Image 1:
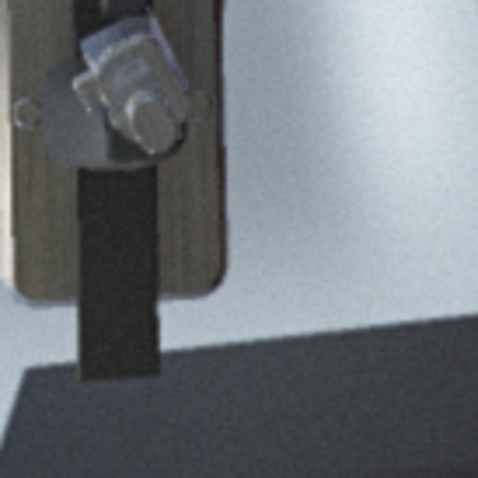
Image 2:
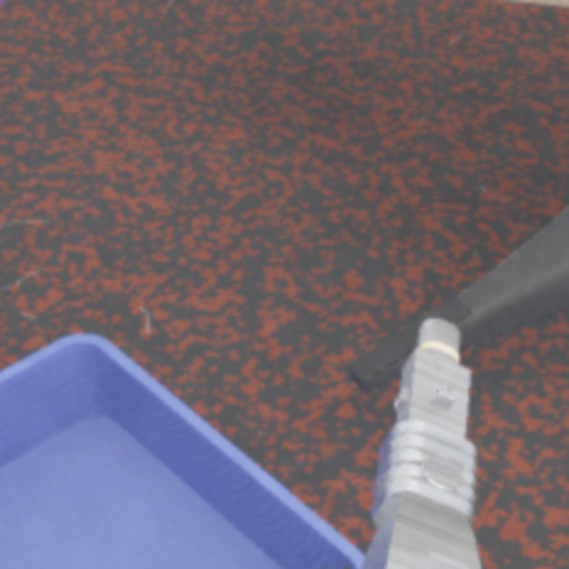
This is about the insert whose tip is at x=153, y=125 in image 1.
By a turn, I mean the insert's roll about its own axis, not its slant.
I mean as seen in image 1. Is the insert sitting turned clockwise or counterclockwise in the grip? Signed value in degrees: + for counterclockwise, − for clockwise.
26
